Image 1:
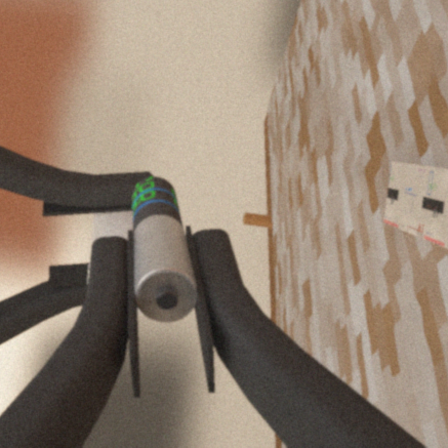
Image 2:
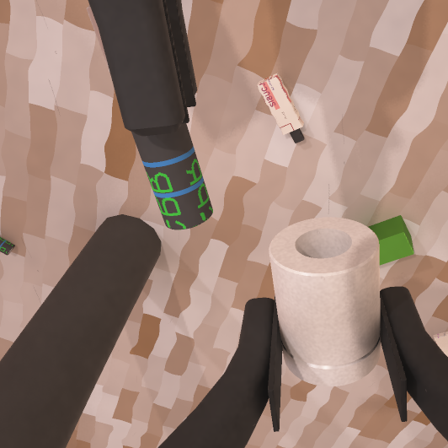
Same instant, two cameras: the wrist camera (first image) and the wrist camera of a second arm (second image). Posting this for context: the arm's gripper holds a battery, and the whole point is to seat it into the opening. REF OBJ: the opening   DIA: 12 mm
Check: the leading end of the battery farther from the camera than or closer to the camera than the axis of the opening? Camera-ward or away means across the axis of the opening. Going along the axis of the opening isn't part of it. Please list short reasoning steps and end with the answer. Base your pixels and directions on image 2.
Image 2: tip at (189, 218), opening at (323, 242)
Image 1: tip at (154, 196), opening at (131, 281)
Let g be the gap along the axis, d the offset away from image 2's camera, and s the offset to the right in image 2
s ≈ -27.2 mm
In image 2 it looks 7.3 mm out along the axis: 0.85 g + 0.51 d + 0.08 s = 7.3
In image 1 it looks 5.8 mm across the axis (right is positive): 0.99 d + 0.14 s = 5.8
Solving: g = 5.3 mm, d = 9.7 mm
Final answer: Farther

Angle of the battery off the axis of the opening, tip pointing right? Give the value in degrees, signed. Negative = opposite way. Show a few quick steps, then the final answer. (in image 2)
Tip at (189, 218)
10 mm back along its center line: (175, 176)
If it were straight, that would be at (180, 175)
The difference has a component of 4.9 px left
At about 4.94 px/mm, that's 4.9 / 4.94 = 1.0 mm
Its rear end leans asin(1.0 / 10) = 6° that way, so its tip points right
Final answer: 6
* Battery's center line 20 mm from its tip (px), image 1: (158, 233)
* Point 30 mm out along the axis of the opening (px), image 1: (132, 365)
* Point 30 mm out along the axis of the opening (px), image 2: (312, 100)
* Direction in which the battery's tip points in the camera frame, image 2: [0.18, 0.87, 0.46]
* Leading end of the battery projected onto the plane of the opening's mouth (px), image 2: (194, 239)
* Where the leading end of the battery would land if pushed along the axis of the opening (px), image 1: (153, 186)
